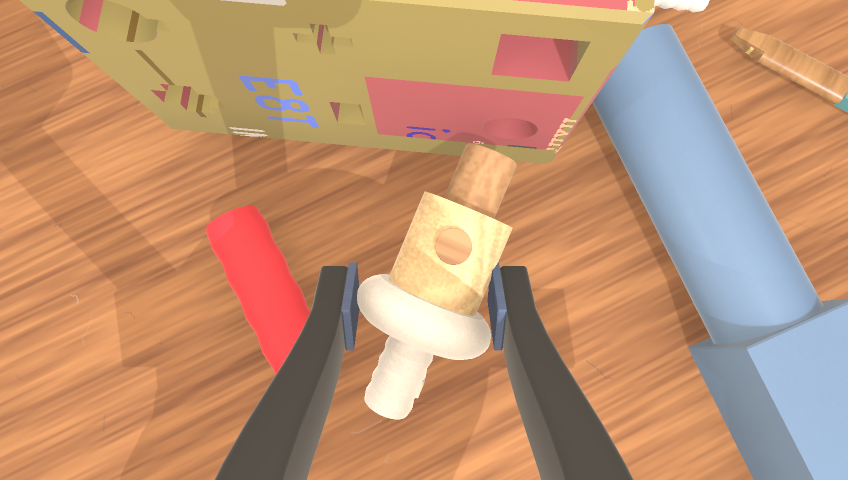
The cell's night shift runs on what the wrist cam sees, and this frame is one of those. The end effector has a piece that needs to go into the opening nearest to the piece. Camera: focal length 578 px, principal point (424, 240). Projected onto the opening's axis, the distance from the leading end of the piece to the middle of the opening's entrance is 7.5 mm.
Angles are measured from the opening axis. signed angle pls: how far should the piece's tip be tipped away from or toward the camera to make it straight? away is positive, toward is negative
+10°
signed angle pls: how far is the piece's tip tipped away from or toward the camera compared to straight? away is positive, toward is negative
-10°
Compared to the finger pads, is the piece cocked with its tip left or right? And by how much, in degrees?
23 degrees right
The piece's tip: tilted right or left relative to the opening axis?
Right
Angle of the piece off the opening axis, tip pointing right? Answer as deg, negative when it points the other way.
18
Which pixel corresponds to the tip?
(491, 153)
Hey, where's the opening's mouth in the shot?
(510, 129)
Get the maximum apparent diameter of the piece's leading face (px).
52
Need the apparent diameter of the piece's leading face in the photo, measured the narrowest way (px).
7
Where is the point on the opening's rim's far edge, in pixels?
(508, 138)
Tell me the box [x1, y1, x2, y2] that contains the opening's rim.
[482, 118, 537, 138]
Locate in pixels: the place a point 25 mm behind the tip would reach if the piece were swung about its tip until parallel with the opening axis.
(484, 245)
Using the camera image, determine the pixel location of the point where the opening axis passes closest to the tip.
(507, 155)
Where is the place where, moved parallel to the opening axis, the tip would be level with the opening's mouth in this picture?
(494, 127)
